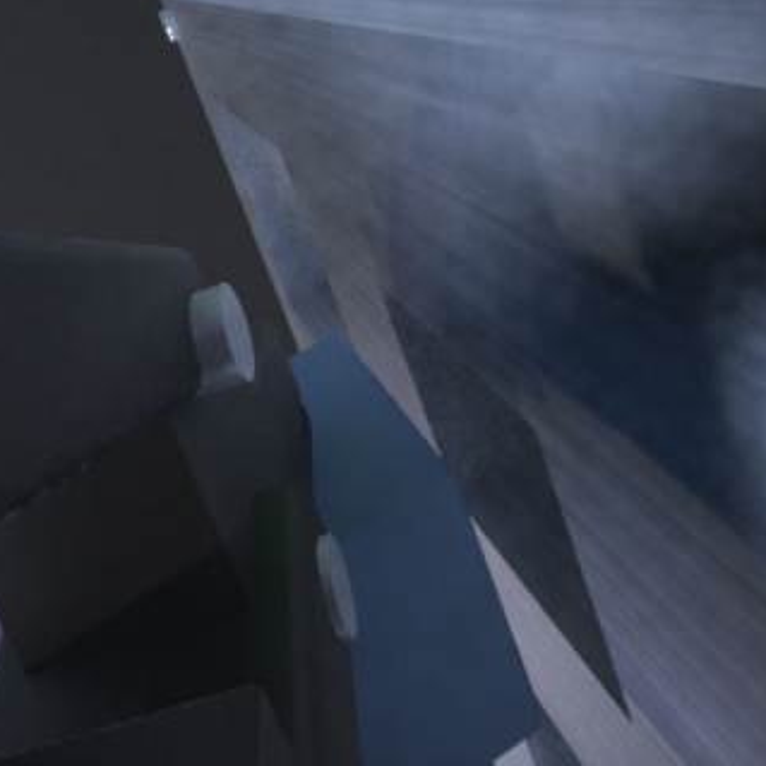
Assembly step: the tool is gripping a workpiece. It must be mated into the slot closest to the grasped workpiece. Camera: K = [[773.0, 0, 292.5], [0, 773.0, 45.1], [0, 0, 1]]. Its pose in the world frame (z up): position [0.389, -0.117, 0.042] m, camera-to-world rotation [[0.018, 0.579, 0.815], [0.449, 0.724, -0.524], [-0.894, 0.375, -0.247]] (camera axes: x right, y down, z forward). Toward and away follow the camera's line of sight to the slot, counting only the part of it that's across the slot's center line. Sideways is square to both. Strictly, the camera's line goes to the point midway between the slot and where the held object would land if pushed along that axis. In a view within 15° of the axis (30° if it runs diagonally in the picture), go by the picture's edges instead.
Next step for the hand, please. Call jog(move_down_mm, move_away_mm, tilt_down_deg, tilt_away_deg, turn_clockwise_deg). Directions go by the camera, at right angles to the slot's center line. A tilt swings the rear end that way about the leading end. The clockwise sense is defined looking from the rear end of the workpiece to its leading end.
jog(0.2, -0.3, 0, 0, 0)
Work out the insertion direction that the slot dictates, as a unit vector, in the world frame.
[0.00, 0.00, -1.00]
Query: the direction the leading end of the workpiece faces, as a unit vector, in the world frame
[0.00, 0.00, -1.00]
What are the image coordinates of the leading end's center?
(429, 501)
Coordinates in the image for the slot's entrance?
(485, 470)
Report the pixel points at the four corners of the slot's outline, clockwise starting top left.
(376, 281), (533, 427), (634, 727), (455, 497)
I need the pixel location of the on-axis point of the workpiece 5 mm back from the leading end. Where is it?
(378, 532)
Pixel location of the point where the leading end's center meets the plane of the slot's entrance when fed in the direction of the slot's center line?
(483, 468)
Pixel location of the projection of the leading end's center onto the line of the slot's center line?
(431, 503)
